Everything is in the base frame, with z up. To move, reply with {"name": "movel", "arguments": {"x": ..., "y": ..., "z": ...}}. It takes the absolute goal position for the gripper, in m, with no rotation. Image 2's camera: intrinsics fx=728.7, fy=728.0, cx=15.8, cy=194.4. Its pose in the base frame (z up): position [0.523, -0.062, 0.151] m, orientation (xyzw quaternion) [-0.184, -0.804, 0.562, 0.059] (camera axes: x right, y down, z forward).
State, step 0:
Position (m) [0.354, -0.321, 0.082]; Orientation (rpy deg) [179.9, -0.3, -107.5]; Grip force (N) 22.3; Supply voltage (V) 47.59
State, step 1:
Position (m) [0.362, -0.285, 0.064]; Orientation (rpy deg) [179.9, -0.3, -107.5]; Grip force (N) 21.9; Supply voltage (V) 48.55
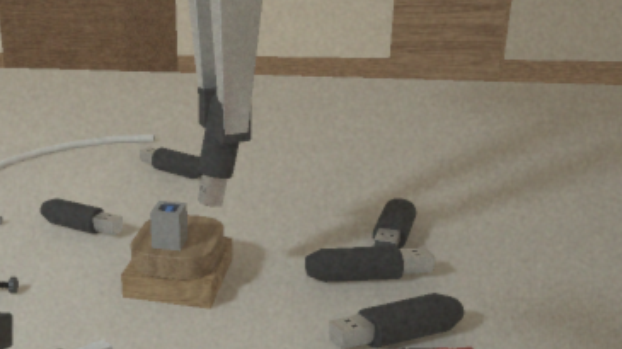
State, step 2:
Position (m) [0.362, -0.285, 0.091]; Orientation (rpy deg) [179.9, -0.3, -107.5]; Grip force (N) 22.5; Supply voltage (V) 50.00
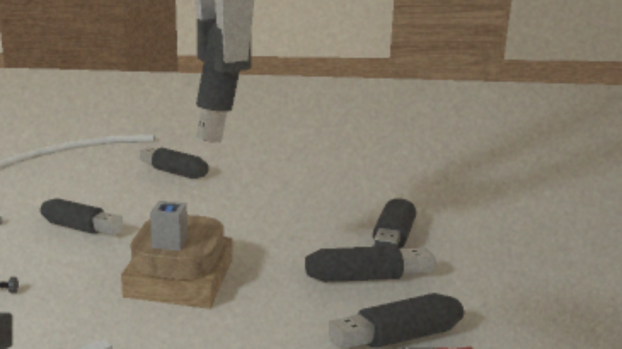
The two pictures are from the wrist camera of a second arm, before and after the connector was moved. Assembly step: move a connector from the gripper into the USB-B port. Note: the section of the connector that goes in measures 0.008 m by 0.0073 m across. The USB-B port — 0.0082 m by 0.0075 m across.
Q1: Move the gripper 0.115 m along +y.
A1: {"name": "movel", "arguments": {"x": 0.362, "y": -0.170, "z": 0.091}}
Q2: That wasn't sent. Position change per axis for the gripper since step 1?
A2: [0.000, 0.000, 0.027]
